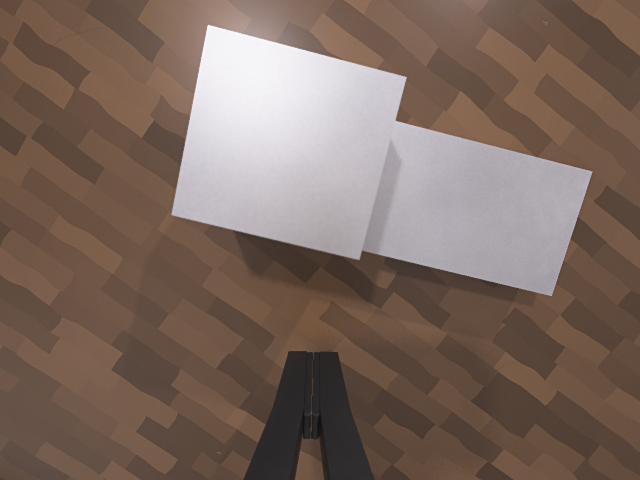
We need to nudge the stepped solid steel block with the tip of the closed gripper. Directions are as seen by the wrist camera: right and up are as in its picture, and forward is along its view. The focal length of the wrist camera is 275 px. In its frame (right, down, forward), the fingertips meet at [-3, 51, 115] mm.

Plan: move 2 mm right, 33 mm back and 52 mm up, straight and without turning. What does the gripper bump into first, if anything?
The stepped solid steel block

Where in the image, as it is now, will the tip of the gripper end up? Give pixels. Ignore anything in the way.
[318, 236]
